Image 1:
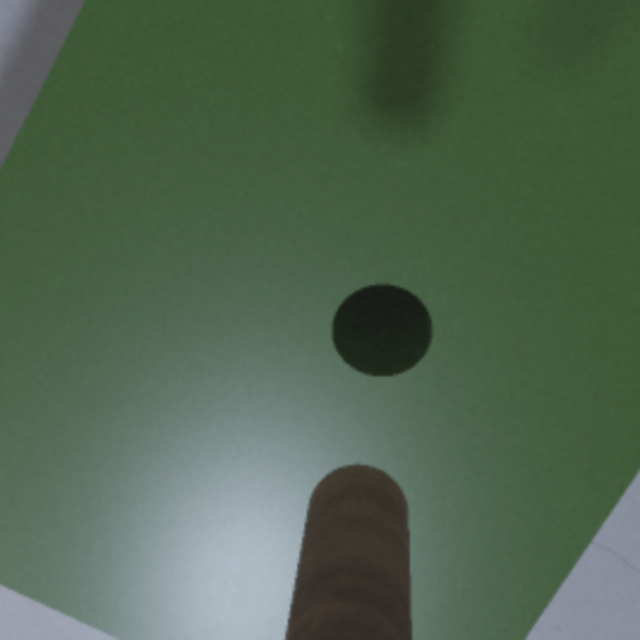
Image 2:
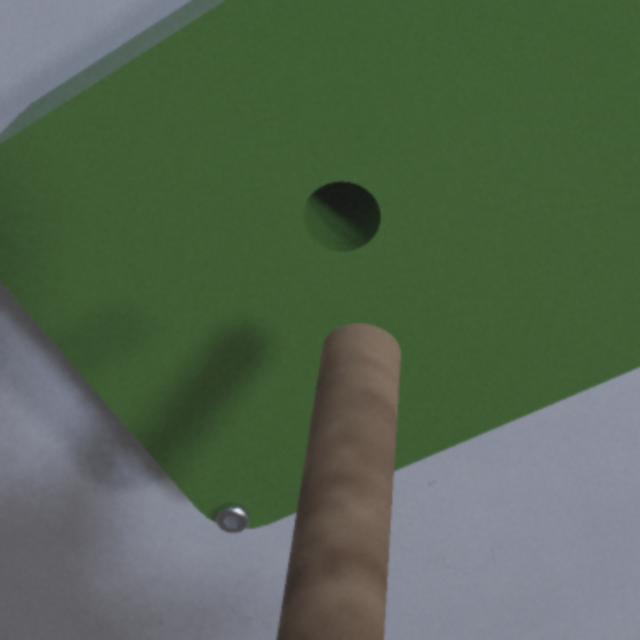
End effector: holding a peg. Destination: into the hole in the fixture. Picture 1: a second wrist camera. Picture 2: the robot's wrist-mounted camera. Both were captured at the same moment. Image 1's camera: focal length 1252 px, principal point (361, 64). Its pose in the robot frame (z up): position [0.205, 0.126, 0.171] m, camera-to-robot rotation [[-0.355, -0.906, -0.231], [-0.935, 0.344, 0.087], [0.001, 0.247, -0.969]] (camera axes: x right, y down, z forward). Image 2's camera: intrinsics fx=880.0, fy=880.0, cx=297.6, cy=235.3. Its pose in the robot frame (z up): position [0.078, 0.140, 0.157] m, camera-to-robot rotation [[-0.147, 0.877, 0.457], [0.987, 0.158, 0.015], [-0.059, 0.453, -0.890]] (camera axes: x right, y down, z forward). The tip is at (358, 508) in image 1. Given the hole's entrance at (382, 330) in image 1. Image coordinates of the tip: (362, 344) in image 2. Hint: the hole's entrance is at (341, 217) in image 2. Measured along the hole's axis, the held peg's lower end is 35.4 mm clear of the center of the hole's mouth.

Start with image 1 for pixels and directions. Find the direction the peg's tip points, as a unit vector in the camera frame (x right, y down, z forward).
[0.03, -0.04, 1.00]
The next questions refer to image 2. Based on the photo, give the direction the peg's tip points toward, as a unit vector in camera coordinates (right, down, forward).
[0.13, -0.61, 0.78]
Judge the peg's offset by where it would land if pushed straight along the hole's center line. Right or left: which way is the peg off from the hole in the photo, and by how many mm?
Right, 3 mm
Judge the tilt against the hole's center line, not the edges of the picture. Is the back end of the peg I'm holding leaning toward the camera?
No.
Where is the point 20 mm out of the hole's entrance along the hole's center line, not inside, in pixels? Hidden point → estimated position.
(339, 279)
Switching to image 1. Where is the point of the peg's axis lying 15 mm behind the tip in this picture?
(353, 579)
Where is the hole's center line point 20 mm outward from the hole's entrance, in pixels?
(385, 414)
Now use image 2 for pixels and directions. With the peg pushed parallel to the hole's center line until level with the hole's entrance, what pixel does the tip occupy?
(360, 219)
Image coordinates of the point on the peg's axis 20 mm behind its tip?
(347, 476)
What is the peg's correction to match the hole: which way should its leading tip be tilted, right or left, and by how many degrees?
Left, 5 degrees
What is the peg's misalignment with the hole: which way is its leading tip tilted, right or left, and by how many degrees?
Right, 5 degrees
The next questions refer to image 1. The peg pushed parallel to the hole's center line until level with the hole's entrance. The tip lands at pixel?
(359, 339)
